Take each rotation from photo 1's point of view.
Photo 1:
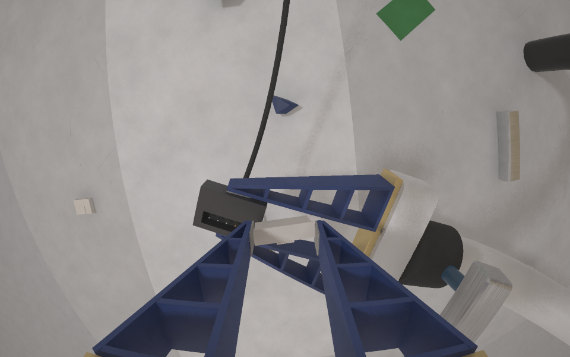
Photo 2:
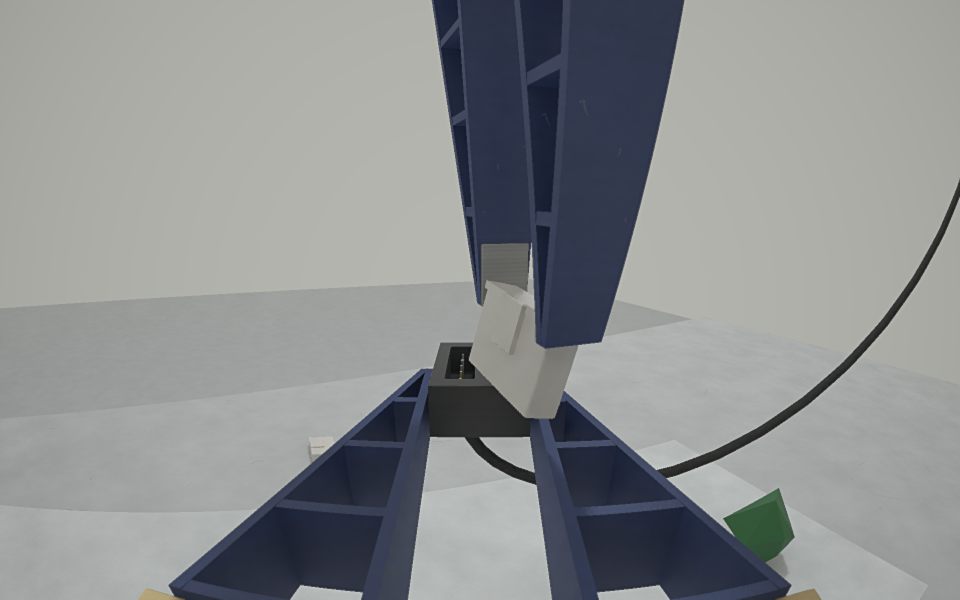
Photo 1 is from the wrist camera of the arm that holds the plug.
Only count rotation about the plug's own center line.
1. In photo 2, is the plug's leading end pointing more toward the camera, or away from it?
away
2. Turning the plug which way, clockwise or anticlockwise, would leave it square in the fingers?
clockwise
